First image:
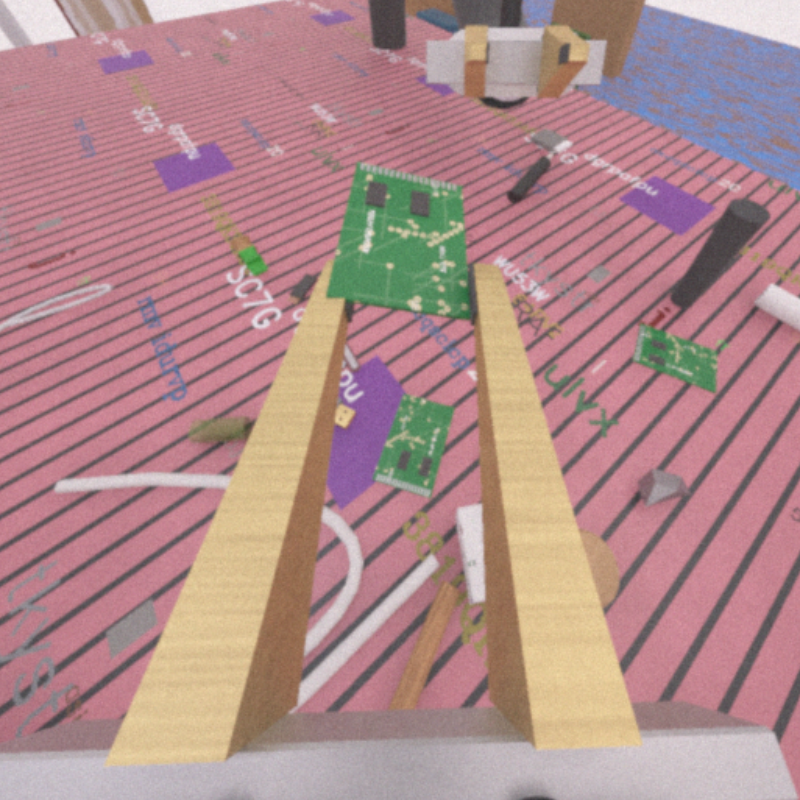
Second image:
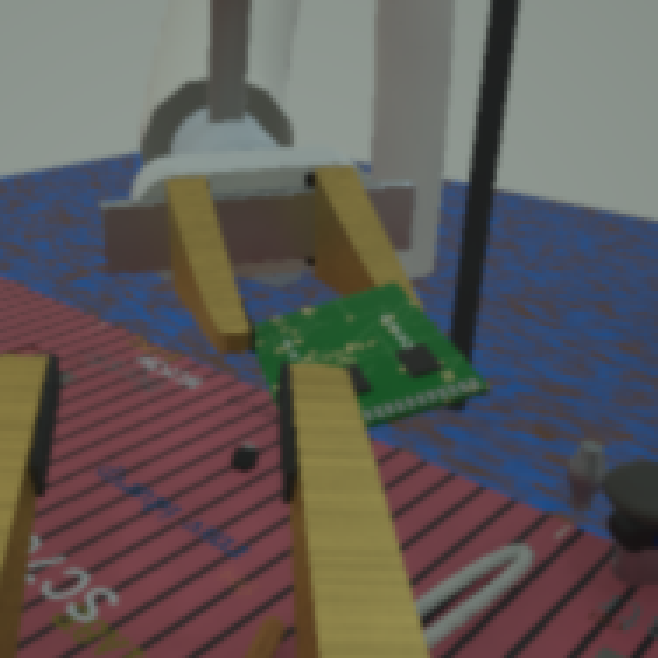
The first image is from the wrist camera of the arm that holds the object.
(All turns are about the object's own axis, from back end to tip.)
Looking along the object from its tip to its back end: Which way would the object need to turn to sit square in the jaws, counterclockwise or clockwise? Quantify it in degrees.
Clockwise, 12 degrees

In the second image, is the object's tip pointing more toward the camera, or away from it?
Toward

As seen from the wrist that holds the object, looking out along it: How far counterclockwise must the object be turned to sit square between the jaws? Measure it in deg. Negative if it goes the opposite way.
12

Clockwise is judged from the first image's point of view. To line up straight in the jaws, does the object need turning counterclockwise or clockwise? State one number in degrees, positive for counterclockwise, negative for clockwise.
12
